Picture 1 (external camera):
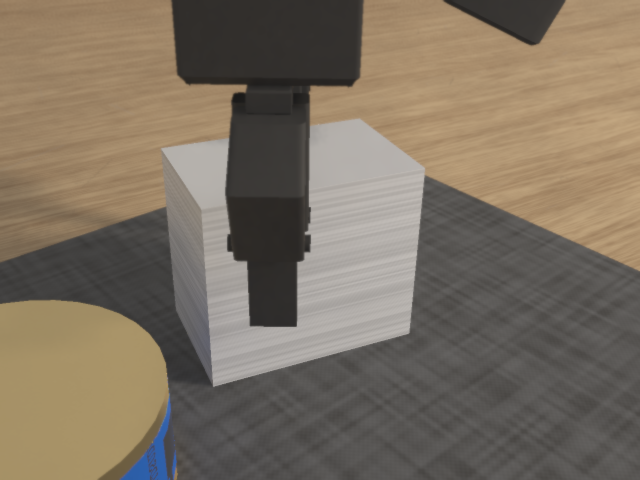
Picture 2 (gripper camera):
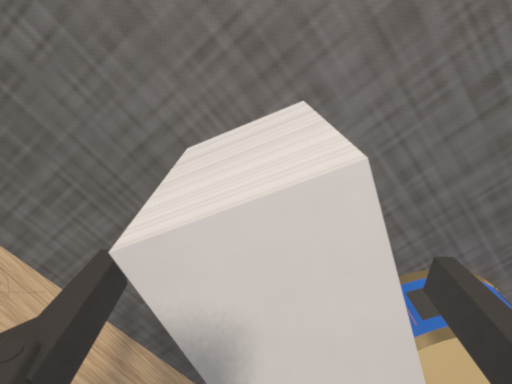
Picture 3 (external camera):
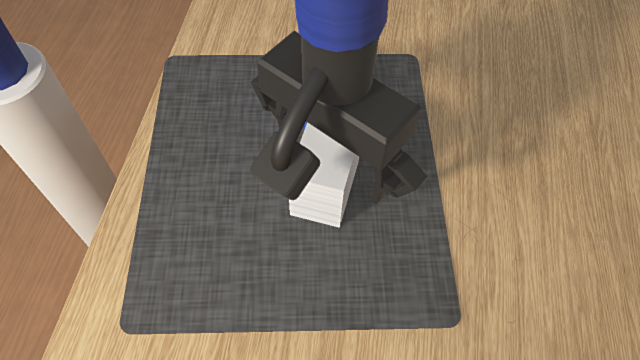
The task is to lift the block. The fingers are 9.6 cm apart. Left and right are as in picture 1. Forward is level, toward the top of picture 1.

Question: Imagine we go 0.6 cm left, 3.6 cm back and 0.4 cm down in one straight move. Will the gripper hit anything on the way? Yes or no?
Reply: Yes
